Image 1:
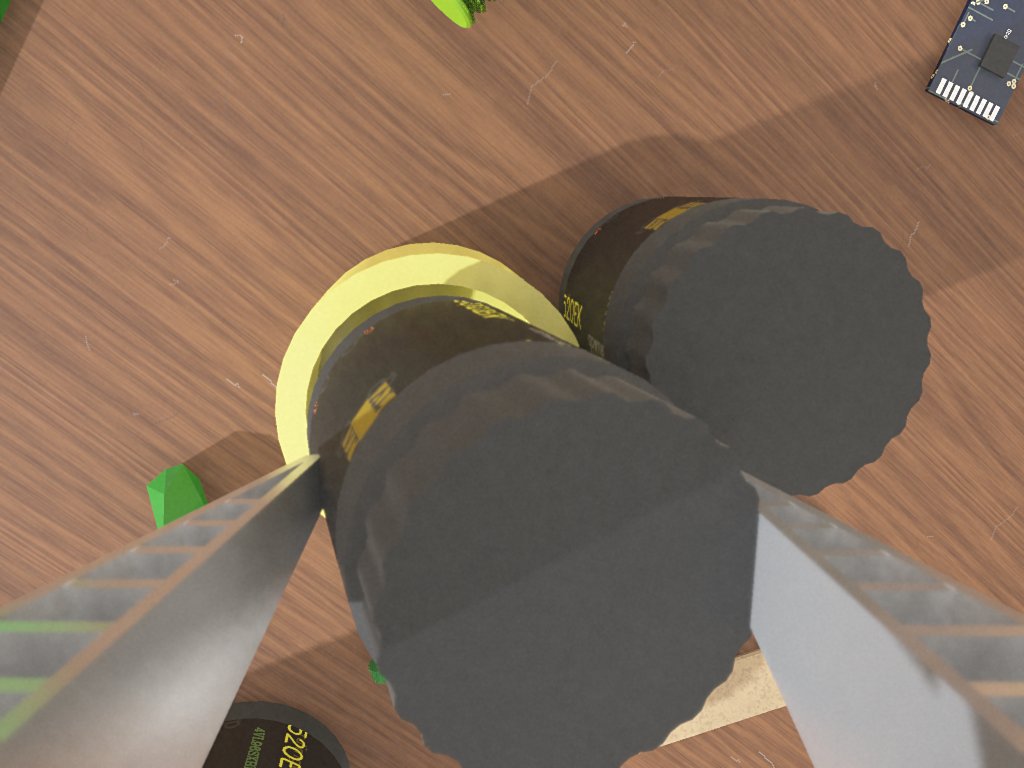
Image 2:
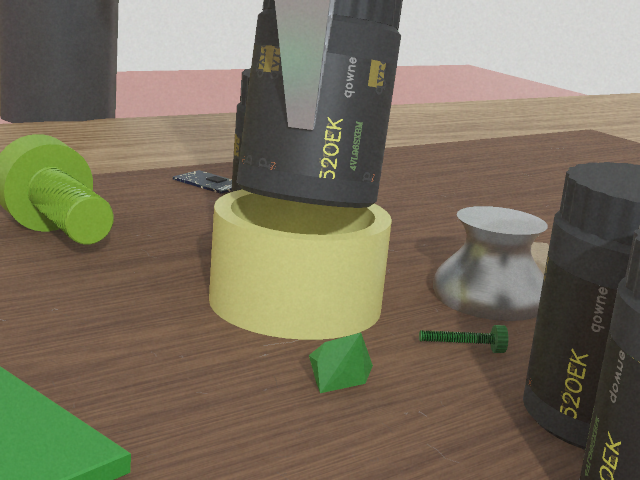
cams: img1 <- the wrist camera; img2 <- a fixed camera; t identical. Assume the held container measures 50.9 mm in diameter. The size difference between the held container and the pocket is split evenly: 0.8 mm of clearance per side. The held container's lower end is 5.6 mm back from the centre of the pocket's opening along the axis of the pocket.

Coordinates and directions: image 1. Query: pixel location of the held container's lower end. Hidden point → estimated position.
x=438, y=422

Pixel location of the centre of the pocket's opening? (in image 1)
x=437, y=412

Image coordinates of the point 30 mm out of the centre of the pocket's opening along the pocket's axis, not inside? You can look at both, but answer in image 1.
x=442, y=458

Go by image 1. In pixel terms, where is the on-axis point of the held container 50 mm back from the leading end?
x=517, y=517

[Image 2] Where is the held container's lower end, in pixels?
x=306, y=196

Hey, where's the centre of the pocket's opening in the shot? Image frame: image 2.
x=303, y=211

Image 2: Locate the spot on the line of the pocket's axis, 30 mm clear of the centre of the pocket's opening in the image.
x=310, y=130

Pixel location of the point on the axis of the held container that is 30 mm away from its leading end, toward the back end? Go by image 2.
x=317, y=113

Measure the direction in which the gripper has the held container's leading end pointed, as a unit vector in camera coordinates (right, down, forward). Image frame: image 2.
[-0.14, 0.98, 0.14]

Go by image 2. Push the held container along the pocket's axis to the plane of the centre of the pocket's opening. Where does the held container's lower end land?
x=304, y=211

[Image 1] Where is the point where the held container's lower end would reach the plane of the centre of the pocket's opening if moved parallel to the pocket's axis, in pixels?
x=437, y=415

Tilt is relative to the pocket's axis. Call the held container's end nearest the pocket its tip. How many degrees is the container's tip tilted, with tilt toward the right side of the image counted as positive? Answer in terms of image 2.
-2.8°

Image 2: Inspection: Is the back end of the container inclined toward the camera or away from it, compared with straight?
The back end is inclined 10.7° away from the camera.

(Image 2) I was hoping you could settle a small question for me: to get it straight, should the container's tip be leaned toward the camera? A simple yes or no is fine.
No

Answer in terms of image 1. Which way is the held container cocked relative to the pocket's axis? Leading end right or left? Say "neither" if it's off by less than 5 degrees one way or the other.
left

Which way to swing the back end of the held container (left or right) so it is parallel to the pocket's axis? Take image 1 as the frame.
left
